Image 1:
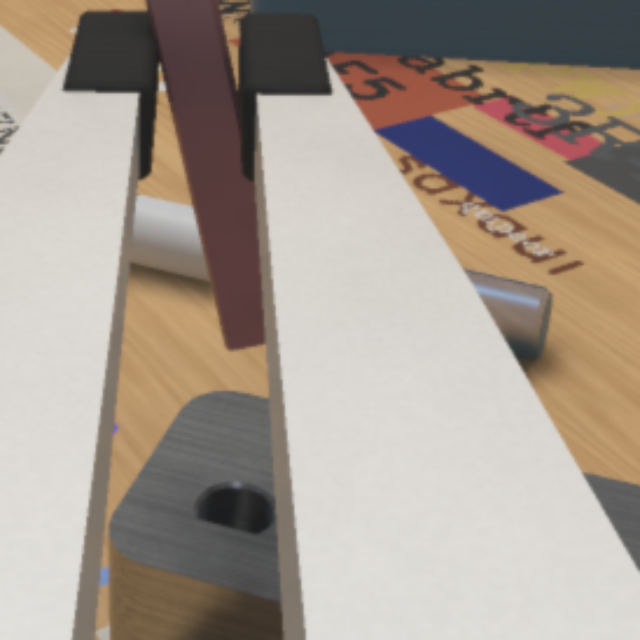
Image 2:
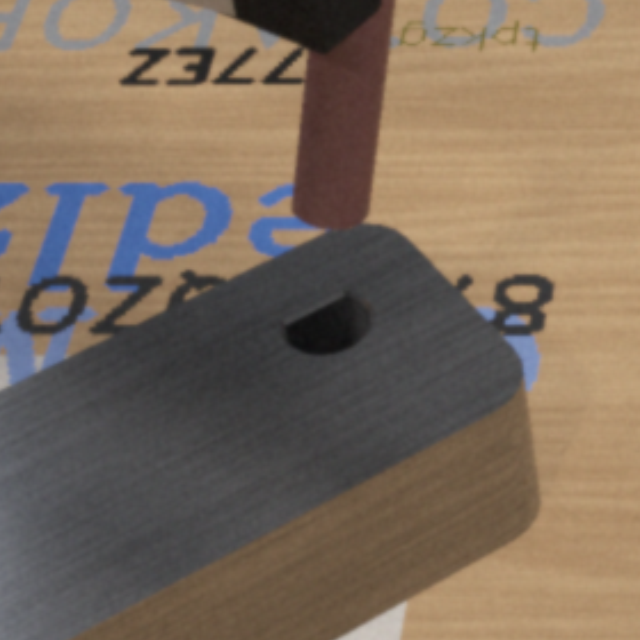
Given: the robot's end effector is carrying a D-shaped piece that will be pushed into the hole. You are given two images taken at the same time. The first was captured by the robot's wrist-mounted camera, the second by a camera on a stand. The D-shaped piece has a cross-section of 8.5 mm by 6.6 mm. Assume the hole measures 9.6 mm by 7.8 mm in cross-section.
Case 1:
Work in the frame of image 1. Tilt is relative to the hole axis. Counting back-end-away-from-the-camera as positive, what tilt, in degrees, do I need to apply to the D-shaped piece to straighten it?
-6 degrees
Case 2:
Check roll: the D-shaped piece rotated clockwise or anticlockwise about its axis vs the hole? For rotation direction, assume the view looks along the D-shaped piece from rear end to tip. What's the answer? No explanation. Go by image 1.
anticlockwise
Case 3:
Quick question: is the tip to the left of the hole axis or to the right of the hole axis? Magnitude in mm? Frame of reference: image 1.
2.0 mm right
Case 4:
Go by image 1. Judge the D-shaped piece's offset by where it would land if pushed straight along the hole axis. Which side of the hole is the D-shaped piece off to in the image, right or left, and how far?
Right, 2.0 mm
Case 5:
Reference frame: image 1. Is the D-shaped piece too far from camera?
Yes
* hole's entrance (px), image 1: x=236, y=509
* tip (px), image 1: x=257, y=337
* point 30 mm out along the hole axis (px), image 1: x=242, y=306
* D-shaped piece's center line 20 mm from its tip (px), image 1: x=224, y=192
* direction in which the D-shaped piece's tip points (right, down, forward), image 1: [0.20, 0.95, 0.24]
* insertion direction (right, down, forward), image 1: [-0.02, 0.94, 0.35]
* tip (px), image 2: x=329, y=207
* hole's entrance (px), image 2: x=327, y=321
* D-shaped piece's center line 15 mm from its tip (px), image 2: x=343, y=88
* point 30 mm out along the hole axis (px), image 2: x=287, y=115
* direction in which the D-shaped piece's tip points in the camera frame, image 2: [-0.16, 0.85, 0.50]
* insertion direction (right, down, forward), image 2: [0.05, 0.79, 0.61]
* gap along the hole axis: 21.6 mm
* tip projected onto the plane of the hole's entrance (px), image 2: x=356, y=353
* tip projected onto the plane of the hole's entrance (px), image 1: x=252, y=477
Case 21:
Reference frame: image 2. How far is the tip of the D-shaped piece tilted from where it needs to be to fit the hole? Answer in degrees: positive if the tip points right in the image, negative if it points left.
-14°
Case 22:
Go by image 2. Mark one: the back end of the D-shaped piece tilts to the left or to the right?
right
